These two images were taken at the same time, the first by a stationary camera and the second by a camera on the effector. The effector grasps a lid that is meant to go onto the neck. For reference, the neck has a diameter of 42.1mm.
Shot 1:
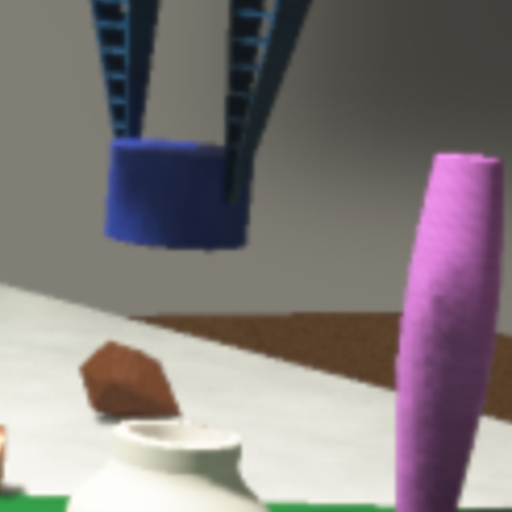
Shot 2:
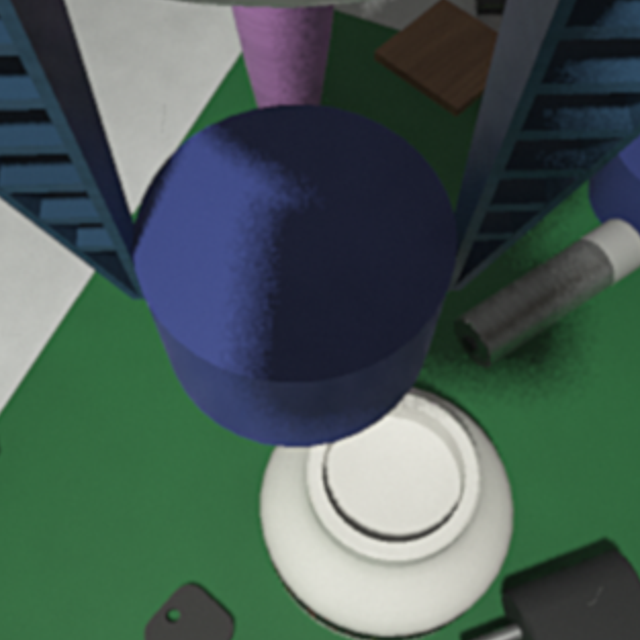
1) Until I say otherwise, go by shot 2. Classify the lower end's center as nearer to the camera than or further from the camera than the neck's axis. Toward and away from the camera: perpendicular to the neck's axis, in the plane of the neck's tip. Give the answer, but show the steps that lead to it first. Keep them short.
Shot 2: lower end at (297, 321), neck at (393, 471)
Shot 1: lower end at (175, 239), neck at (178, 432)
Let g be the gap along the axis, d the offset away from shot 2's camera, and s the offset to the right in shot 2
s ≈ -21.9 mm
In shot 2 it looks 21.5 mm out along the axis: 0.3 g + 0.94 d + 0.17 s = 21.5
In shot 1 it looks 63.5 mm out along the axis: 0.98 g + 0.11 d - 0.15 s = 63.5
Solving: g = 60.6 mm, d = 7.5 mm
=> further
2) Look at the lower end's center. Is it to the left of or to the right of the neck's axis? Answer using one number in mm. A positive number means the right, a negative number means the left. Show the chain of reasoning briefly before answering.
Lower end at (297, 321), neck at (393, 471)
Gap along the axis ≈ 60.4 mm
Pushed straight on, it lands at (305, 434)
Its miss has a component of 90.3 px to the left
Scale that way ≈ 4.12 px/mm
Offset = 90.3 / 4.12 = 21.9 mm
=> -21.9
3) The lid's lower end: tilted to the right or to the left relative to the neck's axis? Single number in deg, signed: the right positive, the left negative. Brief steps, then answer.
Lower end at (297, 321)
30 mm back along its center line: (294, 232)
If it were straight, that would be at (290, 227)
The difference has a component of 4.7 px to the right
At about 6.8 px/mm, that's 4.7 / 6.8 = 0.7 mm
Its back end leans asin(0.7 / 30) = 1° that way, so its lower end points to the left
=> -1
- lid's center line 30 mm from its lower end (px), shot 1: (183, 148)
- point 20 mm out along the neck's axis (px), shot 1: (184, 372)
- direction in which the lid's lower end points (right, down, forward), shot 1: [-0.07, 0.96, 0.26]
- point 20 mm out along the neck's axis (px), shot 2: (400, 444)
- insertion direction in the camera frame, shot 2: [0.03, 0.43, 0.90]
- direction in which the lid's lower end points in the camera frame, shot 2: [0.01, 0.41, 0.91]
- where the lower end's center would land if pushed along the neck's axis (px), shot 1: (158, 418)
